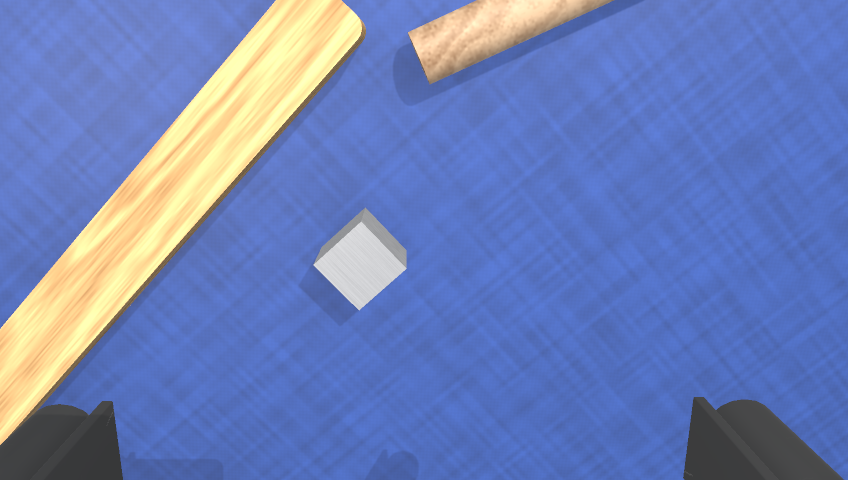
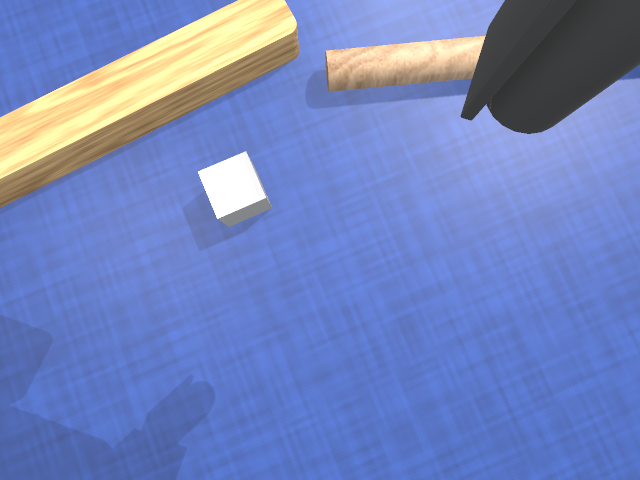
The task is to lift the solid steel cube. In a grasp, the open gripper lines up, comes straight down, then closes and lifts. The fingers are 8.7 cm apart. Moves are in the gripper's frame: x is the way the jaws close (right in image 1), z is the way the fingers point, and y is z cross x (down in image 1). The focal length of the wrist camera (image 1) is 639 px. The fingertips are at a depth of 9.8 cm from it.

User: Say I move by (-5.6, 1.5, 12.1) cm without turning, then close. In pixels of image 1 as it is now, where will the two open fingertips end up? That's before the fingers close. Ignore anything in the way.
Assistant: (111, 280) and (369, 279)

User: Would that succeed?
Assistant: No.
